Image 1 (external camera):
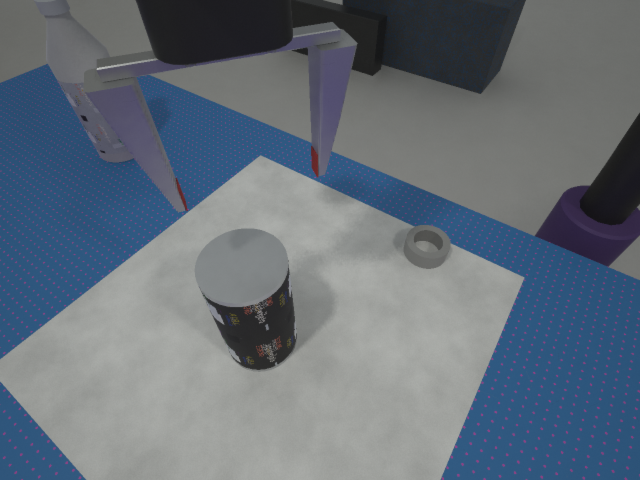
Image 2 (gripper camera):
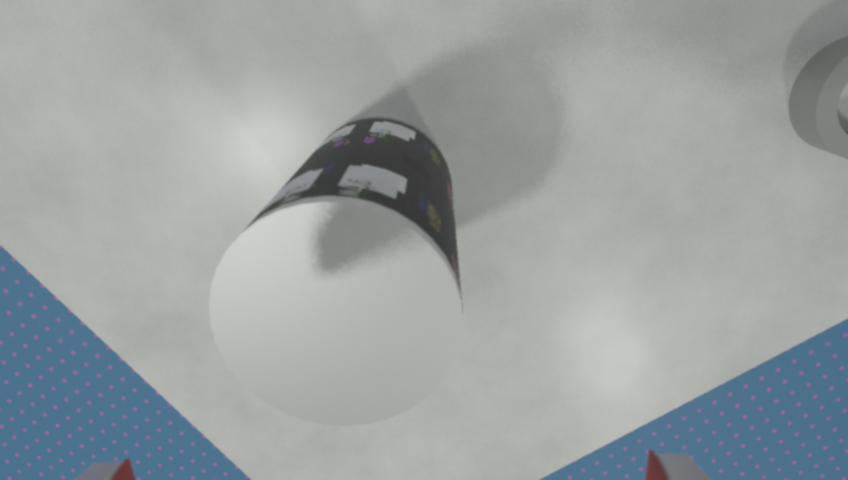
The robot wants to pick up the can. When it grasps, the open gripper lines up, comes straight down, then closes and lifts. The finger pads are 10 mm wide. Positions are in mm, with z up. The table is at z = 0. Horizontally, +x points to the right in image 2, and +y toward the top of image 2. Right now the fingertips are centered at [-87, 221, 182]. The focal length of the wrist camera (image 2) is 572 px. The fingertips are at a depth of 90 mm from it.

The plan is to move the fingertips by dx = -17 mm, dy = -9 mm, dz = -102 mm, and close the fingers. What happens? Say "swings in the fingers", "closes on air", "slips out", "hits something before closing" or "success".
success
